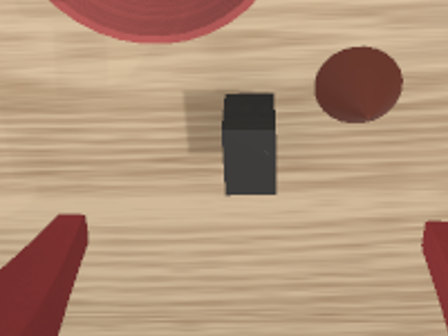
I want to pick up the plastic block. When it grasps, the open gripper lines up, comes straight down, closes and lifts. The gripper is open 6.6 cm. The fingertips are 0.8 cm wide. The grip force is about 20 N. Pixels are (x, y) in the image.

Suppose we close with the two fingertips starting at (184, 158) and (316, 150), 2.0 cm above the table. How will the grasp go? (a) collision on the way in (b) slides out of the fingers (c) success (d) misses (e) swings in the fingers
c
